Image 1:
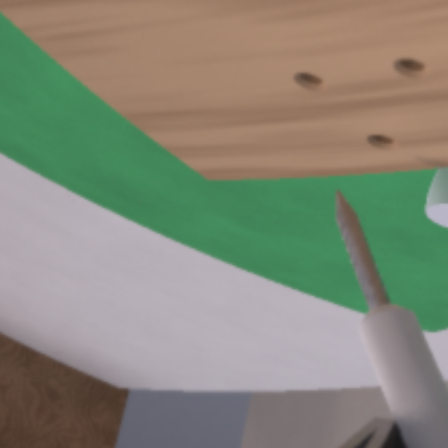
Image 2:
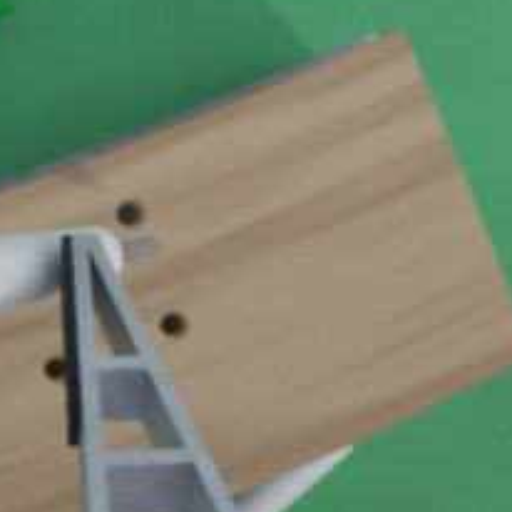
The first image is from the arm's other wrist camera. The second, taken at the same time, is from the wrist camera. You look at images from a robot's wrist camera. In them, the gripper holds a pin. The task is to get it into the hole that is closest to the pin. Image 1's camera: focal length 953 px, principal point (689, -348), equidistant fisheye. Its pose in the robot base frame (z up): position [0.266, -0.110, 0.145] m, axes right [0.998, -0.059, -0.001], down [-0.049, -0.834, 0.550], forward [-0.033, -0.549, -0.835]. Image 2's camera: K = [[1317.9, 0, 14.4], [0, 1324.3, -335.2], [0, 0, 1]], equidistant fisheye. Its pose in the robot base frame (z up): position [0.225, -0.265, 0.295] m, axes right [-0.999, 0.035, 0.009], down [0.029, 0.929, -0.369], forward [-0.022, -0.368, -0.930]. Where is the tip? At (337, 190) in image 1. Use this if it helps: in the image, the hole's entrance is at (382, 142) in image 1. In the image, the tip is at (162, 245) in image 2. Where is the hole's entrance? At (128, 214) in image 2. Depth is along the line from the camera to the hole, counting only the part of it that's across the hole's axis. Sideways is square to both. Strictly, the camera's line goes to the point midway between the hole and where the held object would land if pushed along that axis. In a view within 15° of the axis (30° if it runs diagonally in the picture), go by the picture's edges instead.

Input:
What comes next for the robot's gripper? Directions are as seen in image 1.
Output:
Swing the pin's rear end 27° left and 12° farther from the camera, pivoting on its tip. Move the pin 5.6 mm right and 2.7 mm farther from the camera. Then push it straight in.
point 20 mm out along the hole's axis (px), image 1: (361, 244)
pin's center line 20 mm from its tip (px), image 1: (375, 293)
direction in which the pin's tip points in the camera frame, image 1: [-0.49, -0.46, 0.74]
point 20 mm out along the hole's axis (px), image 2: (140, 219)
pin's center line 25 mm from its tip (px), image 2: (93, 257)
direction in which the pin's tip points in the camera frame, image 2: [0.48, 0.32, 0.82]
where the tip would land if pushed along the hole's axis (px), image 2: (153, 240)
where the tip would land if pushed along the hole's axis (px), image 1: (352, 127)
